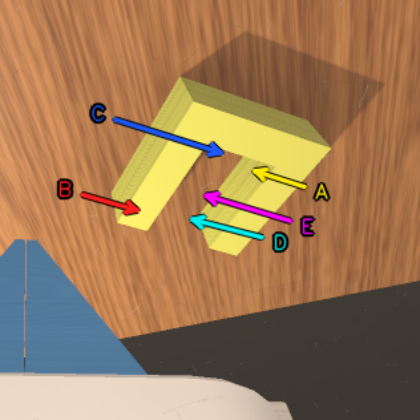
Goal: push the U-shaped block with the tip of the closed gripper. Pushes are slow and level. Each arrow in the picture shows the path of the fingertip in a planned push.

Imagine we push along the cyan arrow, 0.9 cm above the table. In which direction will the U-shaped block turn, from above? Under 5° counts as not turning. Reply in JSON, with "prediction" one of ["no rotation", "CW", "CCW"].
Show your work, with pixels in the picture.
The push goes from (262, 237) to (192, 219).
In the picture, it goes mostly left.
The center of mass is at (216, 163). Projected to the push's height, it's at (214, 158).
The push's line passes below the center of mass.
Pushing left, below the center of mass, turns it clockwise.
Answer: {"prediction": "CW"}
